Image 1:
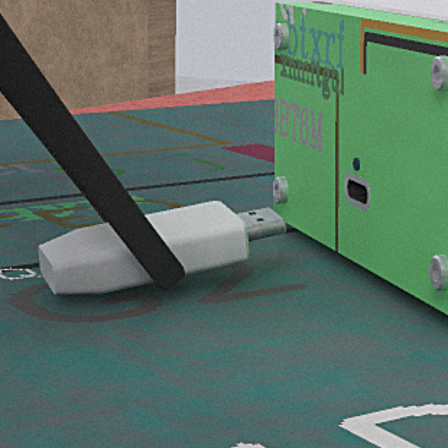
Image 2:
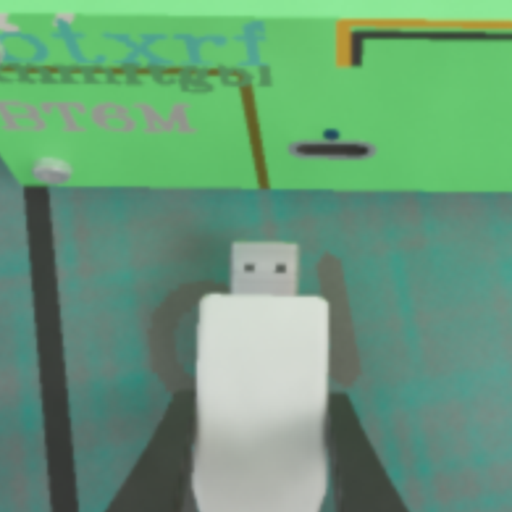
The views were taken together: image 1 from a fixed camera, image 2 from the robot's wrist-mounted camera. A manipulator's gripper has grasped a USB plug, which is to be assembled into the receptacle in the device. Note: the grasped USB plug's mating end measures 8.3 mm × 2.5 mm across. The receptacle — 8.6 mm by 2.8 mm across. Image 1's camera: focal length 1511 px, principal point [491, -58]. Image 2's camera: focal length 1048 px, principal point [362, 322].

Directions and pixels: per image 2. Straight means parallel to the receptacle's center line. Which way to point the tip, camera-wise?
Away from the camera.
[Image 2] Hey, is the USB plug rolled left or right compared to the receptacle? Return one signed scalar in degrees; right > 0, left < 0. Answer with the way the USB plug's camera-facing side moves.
5
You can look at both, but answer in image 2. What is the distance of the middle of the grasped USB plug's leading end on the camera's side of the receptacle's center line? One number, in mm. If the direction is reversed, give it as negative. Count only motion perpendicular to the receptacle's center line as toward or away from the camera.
-5
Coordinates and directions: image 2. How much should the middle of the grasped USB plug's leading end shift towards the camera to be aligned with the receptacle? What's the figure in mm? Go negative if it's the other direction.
5
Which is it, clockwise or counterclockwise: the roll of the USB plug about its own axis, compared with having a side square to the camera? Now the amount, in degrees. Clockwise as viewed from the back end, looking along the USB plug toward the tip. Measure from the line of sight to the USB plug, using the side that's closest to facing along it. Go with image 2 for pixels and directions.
0°
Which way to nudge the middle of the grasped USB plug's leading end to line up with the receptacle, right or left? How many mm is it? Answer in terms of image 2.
8 mm right
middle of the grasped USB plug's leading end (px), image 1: [277, 220]
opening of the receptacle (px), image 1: [357, 191]
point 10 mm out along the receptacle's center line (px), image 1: [294, 196]
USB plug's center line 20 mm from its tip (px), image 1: [149, 247]
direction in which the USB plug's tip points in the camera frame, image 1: [0.89, -0.12, 0.45]
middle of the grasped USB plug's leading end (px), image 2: [265, 243]
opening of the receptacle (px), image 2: [332, 149]
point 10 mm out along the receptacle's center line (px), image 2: [330, 228]
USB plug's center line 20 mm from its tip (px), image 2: [261, 410]
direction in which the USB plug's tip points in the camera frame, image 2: [0.00, -0.98, 0.19]
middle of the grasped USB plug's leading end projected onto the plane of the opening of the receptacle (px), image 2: [269, 167]
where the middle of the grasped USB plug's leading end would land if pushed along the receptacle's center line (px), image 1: [339, 214]
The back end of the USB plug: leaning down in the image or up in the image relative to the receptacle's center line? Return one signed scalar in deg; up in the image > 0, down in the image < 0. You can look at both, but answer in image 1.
-7
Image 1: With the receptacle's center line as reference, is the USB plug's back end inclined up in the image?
no
